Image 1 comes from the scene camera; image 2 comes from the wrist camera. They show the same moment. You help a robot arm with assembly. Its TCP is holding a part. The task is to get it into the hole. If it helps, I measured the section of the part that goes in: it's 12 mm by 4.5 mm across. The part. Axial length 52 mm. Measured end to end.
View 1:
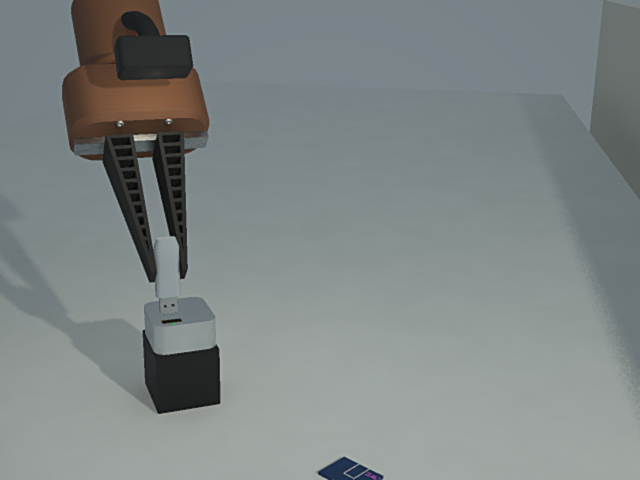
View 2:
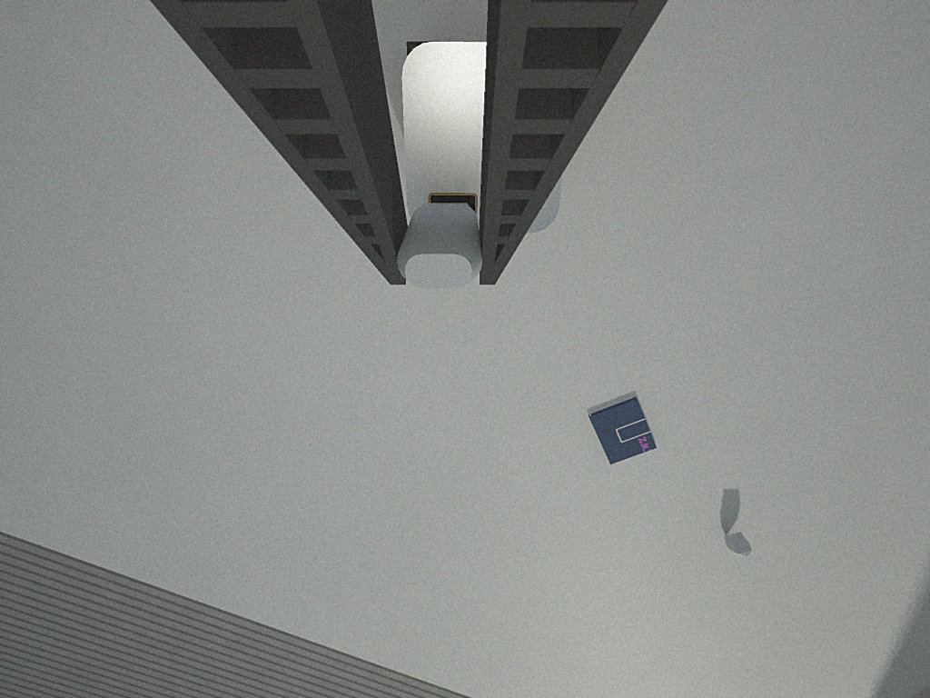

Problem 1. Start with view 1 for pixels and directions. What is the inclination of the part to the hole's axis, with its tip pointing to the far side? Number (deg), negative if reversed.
-2
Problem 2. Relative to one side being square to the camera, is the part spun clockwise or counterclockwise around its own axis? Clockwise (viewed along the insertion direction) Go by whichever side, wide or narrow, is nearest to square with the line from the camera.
counterclockwise
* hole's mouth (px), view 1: [171, 321]
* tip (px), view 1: [168, 312]
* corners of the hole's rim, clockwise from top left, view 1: [161, 320], [180, 318], [181, 321], [163, 323]
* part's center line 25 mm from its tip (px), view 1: [167, 277]
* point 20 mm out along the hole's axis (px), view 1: [170, 293]
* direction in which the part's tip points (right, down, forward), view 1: [-0.01, 0.96, 0.26]
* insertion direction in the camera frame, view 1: [-0.02, 0.96, 0.29]
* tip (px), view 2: [445, 211]
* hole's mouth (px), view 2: [452, 204]
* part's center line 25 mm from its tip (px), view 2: [442, 234]
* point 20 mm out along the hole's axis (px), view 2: [451, 222]
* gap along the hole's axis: 6.6 mm
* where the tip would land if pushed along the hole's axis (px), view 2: [446, 205]
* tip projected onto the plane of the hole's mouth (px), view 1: [169, 321]
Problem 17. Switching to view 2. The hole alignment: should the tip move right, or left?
right
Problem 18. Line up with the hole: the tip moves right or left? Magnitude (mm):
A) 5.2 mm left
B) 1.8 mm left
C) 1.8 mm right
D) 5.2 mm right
C
